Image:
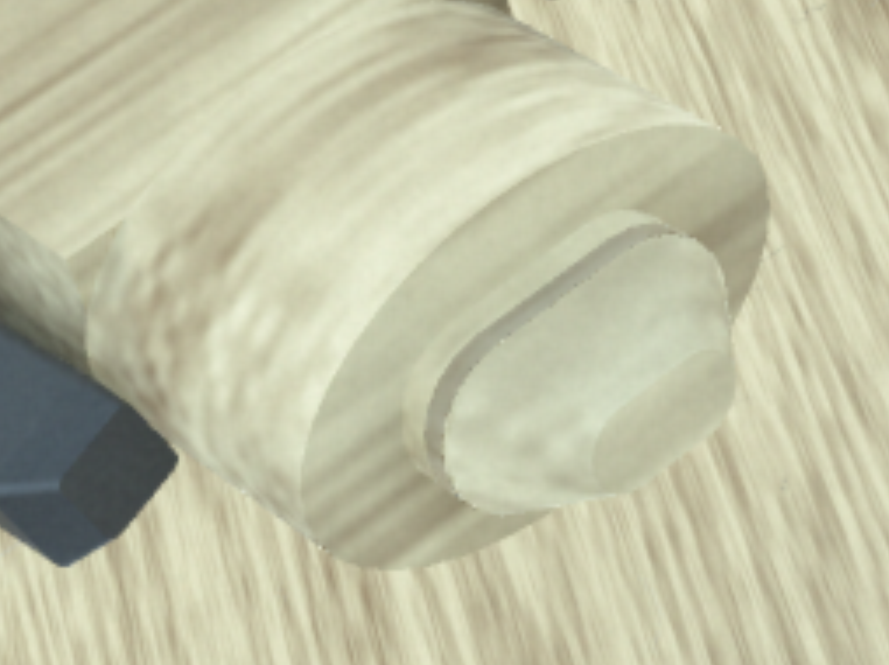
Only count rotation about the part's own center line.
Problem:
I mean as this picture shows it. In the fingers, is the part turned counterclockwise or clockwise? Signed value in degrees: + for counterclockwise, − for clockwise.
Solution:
-17.9
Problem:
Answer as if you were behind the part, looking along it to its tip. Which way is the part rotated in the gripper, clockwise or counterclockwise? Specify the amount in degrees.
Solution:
17.9 degrees counterclockwise
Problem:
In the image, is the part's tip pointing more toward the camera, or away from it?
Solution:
toward
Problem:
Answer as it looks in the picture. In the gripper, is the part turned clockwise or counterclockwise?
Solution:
clockwise
